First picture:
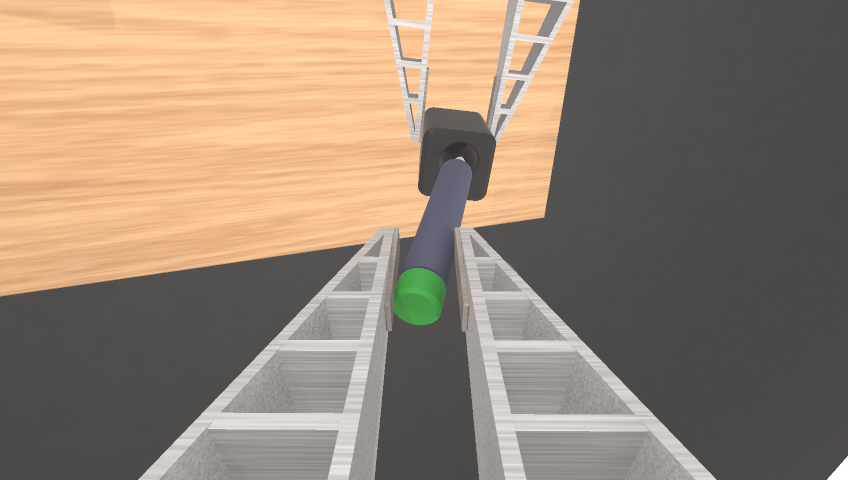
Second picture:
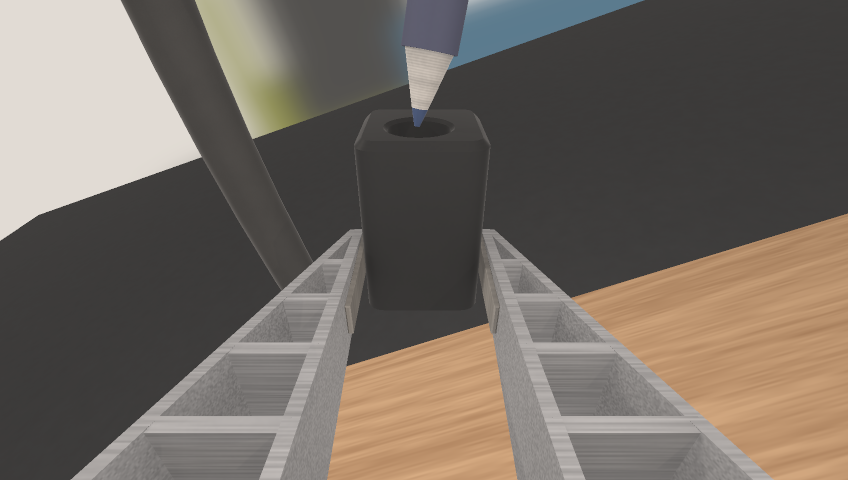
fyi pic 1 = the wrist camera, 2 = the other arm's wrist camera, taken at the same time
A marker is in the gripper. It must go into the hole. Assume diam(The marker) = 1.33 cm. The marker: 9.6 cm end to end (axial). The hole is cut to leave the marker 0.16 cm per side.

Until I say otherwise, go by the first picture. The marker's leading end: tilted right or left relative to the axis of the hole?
right
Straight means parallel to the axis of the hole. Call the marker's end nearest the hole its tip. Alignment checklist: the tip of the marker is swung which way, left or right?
right
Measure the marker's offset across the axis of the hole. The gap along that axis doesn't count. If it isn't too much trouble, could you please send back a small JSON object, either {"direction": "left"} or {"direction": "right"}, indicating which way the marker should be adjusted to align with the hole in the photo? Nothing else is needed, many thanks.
{"direction": "left"}
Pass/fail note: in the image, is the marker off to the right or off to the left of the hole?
Off to the right
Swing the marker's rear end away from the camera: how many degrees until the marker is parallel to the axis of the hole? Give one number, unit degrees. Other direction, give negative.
-4
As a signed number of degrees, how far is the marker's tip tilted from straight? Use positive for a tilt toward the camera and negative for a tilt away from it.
+4°
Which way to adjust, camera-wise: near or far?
Far.
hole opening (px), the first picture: (459, 161)
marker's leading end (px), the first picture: (461, 157)
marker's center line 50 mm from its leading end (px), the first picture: (443, 215)
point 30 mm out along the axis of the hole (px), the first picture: (464, 185)
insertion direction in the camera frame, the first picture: [0.01, -0.49, 0.87]
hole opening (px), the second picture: (419, 126)
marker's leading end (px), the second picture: (416, 126)
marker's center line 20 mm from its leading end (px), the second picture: (431, 36)
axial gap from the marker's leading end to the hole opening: 1 mm
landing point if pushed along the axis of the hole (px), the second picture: (416, 129)
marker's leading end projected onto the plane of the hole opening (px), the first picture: (460, 156)
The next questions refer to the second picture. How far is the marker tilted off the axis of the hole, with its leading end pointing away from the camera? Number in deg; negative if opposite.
-8
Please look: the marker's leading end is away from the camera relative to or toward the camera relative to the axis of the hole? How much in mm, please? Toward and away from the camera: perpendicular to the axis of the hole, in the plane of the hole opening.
toward, 2 mm
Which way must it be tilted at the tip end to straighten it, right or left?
right
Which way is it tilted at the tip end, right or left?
left
